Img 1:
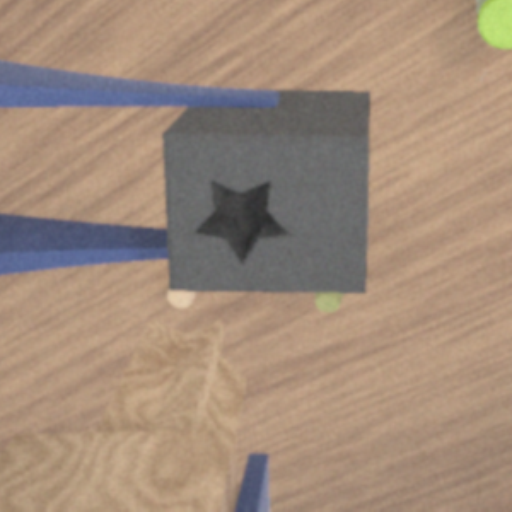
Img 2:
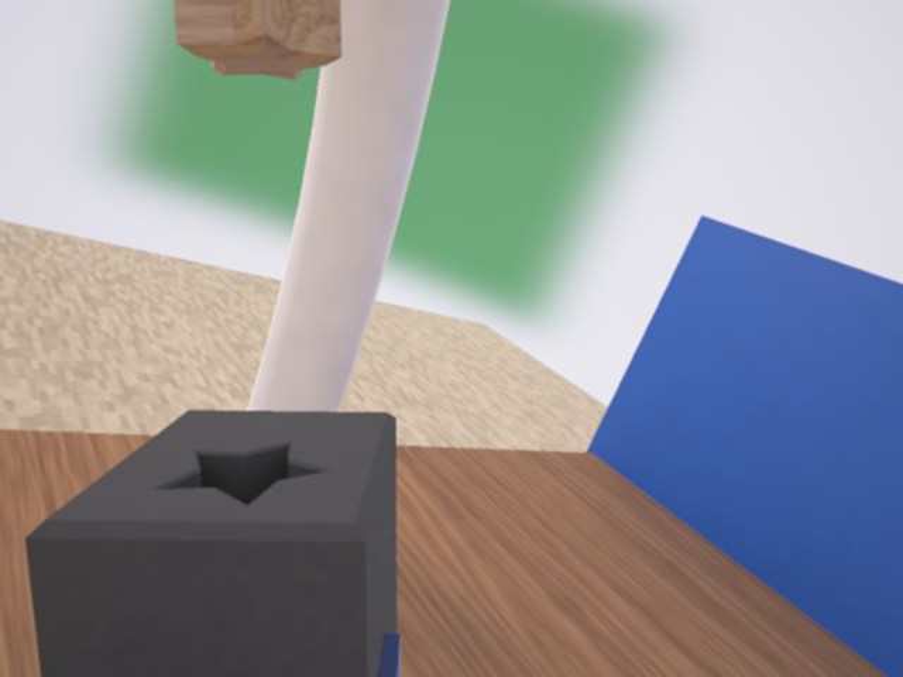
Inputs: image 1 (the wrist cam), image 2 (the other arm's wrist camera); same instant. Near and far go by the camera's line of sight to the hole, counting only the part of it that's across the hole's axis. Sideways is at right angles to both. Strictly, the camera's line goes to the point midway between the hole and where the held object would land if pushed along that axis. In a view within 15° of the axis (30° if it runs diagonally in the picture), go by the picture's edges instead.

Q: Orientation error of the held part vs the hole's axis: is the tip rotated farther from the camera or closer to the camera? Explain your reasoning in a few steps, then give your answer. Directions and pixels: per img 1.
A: If it were straight, the held part would be seen about 33° from end-on
It's seen about 31° from end-on
Its tail end leans 33 - 31 = 2° closer to the camera, so its tip points farther from the camera
Final answer: Farther
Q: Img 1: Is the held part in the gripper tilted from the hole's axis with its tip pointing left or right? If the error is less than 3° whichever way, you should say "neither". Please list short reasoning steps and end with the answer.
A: Tip at (189, 361)
30 mm back along its center line: (154, 462)
If it were straight, that would be at (146, 465)
The difference has a component of 6.3 px right
At about 6.48 px/mm, that's 6.3 / 6.48 = 1.0 mm
Its tail end leans asin(1.0 / 30) = 2° that way, so its tip points left
Final answer: neither
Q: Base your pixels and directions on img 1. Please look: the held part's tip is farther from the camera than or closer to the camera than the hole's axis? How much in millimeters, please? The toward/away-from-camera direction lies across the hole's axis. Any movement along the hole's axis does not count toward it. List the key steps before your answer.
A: Img 1: tip at (189, 361), hole at (240, 219)
Img 2: tip at (261, 66), hole at (245, 469)
Let g be the gap along the axis, d the offset away from img 1's camera, and s the offset to the right in img 1
s ≈ 2.0 mm
In img 1 it looks 28.2 mm out along the axis: 0.4 g + 0.92 d - 0.01 s = 28.2
In img 2 it looks 56.3 mm out along the axis: 0.93 g - 0.23 d + 0.27 s = 56.3
Solving: g = 61.0 mm, d = 4.2 mm
Final answer: 4.2 mm farther
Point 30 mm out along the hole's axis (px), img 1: (219, 268)
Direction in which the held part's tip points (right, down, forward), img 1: [-0.06, -0.21, 0.98]
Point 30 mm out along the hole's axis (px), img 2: (236, 281)
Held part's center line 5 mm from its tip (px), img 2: (259, 29)
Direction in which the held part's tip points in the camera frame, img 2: [0.00, 0.99, 0.15]
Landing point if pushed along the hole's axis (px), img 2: (276, 469)
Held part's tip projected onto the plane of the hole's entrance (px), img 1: (241, 236)
